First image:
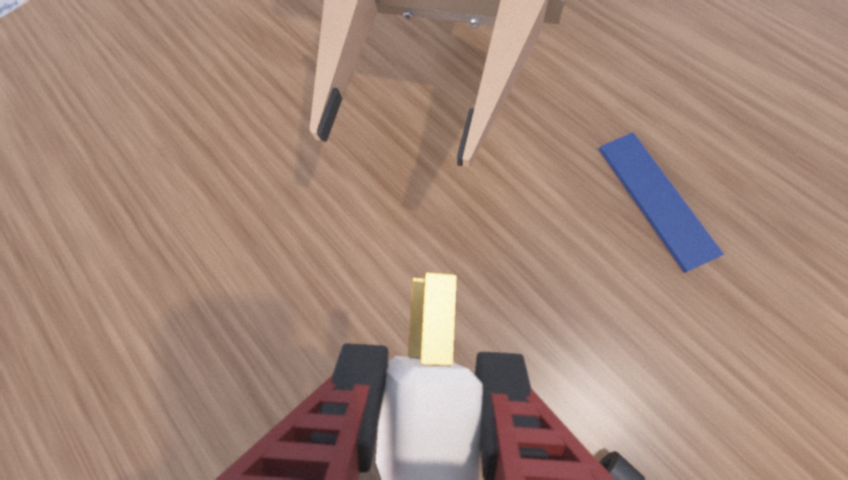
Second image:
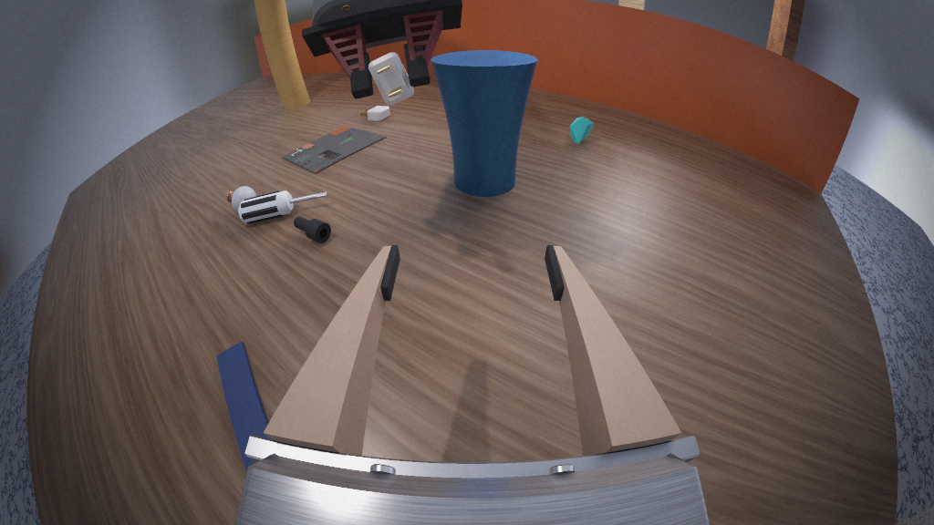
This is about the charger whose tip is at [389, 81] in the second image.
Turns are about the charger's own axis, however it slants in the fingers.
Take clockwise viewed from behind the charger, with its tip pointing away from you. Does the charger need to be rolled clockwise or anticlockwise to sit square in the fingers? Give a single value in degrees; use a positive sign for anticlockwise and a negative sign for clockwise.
15
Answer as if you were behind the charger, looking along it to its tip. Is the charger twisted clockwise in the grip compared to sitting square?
Yes
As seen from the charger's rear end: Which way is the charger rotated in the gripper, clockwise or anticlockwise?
Clockwise
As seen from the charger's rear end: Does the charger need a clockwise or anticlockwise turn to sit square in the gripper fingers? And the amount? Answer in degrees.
15° anticlockwise
